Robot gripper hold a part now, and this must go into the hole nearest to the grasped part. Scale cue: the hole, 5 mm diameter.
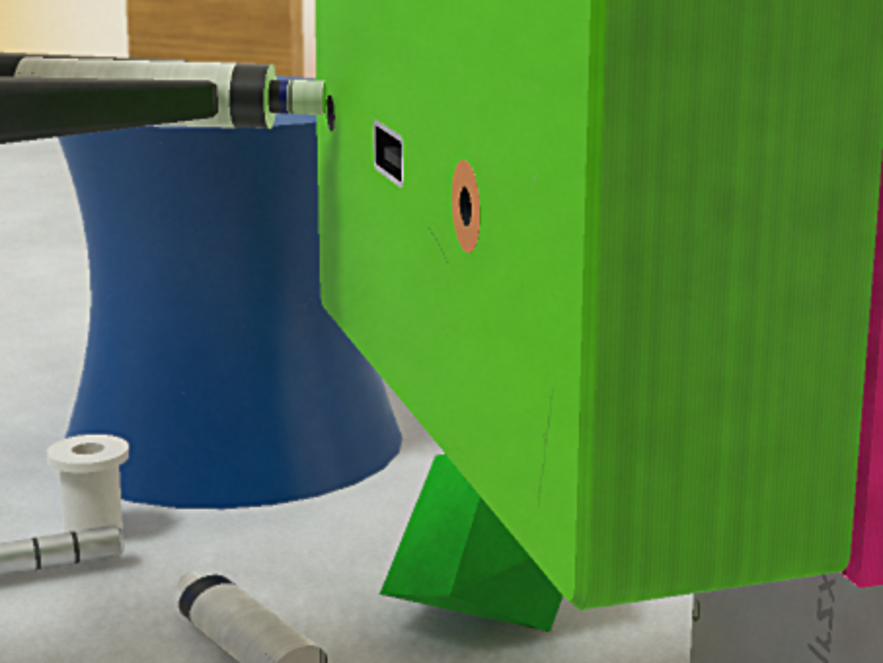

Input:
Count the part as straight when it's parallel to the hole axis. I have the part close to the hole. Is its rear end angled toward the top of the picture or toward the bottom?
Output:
Top
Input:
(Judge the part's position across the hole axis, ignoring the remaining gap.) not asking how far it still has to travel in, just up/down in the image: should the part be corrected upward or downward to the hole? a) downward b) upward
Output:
a
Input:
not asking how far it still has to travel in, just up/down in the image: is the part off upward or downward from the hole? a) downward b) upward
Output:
b
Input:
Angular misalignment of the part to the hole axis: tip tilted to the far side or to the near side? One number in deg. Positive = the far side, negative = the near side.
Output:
-20
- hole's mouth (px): [330, 113]
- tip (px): [324, 97]
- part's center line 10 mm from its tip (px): [252, 95]
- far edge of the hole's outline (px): [326, 113]
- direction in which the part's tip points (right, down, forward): [1.00, 0.03, -0.02]
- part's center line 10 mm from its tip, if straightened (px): [252, 100]
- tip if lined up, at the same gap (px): [318, 113]
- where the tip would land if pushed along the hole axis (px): [336, 97]
